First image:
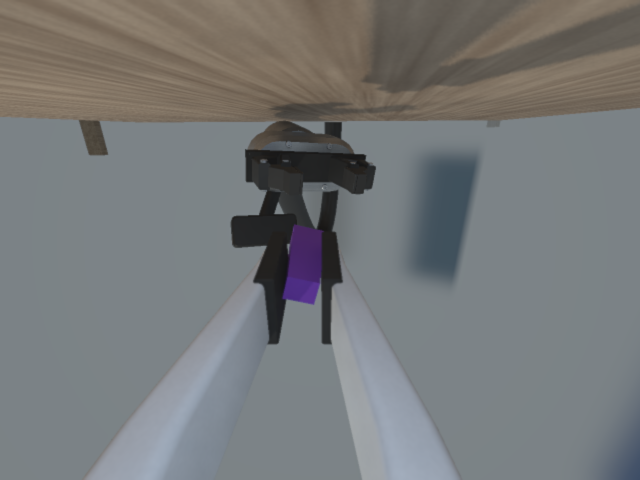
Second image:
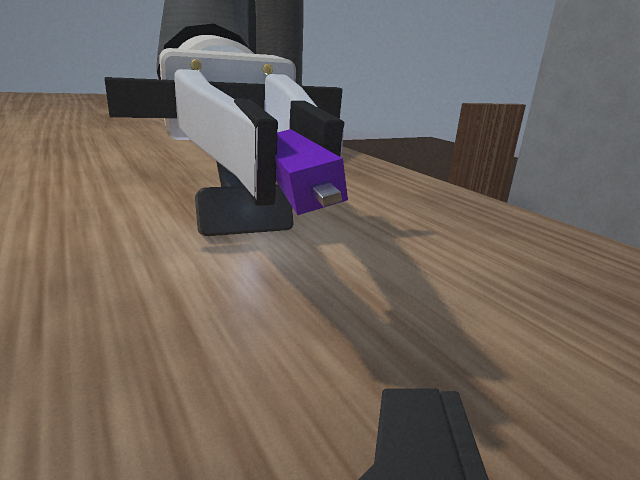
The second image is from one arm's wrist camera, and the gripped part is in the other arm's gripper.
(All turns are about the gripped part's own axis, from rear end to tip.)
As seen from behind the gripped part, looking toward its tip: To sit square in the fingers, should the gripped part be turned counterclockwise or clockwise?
counterclockwise

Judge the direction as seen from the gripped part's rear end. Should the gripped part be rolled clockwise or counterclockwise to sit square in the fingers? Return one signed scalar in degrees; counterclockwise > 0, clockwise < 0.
14

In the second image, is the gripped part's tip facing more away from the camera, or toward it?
toward

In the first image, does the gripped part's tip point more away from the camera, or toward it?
away

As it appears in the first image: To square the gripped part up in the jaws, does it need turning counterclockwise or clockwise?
counterclockwise
